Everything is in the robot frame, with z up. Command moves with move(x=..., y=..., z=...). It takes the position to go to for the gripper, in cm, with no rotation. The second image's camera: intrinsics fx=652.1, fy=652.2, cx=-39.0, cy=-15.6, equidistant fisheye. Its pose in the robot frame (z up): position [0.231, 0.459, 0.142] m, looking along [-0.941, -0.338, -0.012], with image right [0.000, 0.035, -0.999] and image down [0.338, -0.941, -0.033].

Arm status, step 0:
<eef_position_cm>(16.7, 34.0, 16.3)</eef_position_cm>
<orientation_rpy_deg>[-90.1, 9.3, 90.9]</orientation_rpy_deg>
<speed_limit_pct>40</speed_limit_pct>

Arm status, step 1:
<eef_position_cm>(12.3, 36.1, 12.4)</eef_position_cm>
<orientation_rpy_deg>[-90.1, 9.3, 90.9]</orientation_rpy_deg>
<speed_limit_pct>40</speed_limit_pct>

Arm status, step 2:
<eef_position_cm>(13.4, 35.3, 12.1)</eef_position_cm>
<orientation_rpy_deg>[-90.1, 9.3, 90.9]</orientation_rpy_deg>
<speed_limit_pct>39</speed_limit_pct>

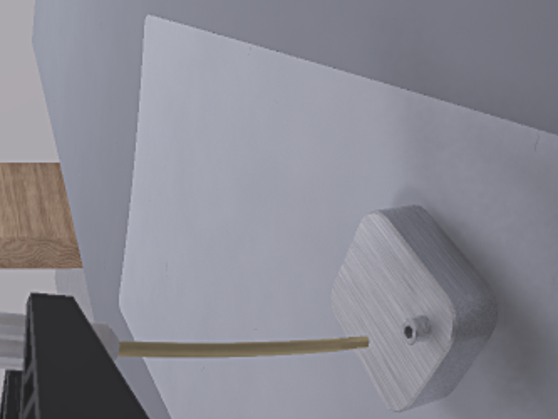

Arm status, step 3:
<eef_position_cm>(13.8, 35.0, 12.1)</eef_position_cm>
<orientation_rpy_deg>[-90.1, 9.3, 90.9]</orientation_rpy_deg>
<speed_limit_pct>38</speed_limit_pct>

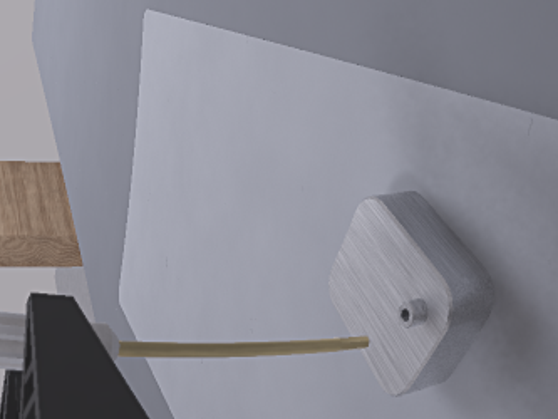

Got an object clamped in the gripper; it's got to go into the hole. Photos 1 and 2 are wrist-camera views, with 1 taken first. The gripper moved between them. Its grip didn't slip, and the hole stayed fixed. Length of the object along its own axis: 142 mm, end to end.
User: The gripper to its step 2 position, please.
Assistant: move(x=13.4, y=35.3, z=12.1)
